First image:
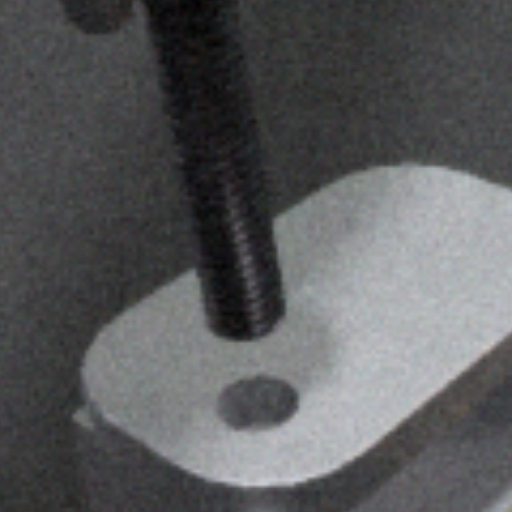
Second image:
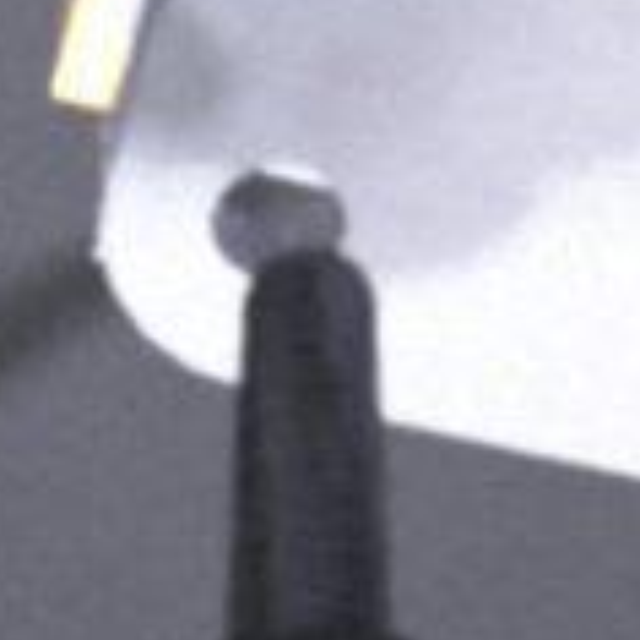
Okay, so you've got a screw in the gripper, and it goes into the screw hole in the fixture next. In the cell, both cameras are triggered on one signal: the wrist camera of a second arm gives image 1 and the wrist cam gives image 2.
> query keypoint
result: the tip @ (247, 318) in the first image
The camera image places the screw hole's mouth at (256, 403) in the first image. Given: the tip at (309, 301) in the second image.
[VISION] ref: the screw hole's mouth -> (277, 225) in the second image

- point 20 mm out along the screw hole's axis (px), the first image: (241, 269)
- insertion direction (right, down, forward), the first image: [0.09, 0.85, 0.53]
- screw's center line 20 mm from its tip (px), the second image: (309, 480)
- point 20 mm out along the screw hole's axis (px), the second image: (283, 393)
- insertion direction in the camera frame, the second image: [-0.03, -0.51, 0.86]
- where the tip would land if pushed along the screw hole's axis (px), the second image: (304, 211)
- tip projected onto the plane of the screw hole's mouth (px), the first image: (255, 391)
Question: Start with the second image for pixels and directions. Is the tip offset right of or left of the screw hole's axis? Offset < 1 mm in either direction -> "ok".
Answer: right
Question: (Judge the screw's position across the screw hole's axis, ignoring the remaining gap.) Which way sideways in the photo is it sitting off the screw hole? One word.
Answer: right
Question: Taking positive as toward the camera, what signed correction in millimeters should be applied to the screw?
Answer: -1.2 mm
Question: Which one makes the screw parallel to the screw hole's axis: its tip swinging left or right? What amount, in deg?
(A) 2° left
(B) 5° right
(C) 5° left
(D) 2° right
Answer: A
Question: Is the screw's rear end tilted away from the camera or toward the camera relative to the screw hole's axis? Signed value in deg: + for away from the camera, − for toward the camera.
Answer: -2
